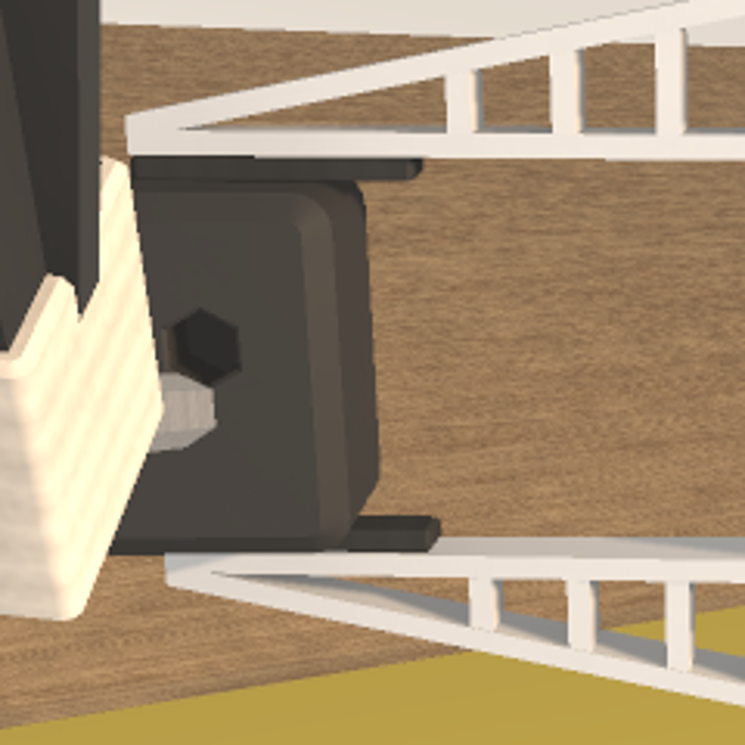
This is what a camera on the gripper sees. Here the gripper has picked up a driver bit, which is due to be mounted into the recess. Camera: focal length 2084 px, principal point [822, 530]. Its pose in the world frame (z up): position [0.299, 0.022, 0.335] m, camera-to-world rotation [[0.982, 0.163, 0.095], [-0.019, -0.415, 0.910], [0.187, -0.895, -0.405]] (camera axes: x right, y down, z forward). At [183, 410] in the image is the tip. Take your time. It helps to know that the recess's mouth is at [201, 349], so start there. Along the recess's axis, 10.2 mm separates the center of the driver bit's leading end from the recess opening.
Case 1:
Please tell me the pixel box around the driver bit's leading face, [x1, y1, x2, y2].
[150, 375, 216, 445]

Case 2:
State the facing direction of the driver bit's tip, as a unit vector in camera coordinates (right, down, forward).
[-0.01, -0.08, 1.00]

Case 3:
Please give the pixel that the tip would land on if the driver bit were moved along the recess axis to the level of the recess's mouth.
[219, 377]

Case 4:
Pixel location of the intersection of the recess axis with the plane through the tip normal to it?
[164, 380]

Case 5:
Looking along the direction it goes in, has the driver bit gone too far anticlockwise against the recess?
Yes

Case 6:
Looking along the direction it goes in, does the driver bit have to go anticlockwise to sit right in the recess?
No

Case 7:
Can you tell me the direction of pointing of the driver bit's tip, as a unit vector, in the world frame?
[0.07, 0.94, -0.33]

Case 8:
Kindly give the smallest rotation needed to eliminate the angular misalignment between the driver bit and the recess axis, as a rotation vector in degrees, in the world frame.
[11, 1, 4]

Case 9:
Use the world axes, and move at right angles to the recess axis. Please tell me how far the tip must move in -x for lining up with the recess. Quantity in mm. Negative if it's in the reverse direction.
1.4

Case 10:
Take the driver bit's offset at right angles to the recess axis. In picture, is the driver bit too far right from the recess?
Yes

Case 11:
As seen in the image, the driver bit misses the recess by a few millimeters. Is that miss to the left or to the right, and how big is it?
To the right, 1.1 mm

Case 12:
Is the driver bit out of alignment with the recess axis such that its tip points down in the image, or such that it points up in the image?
Down
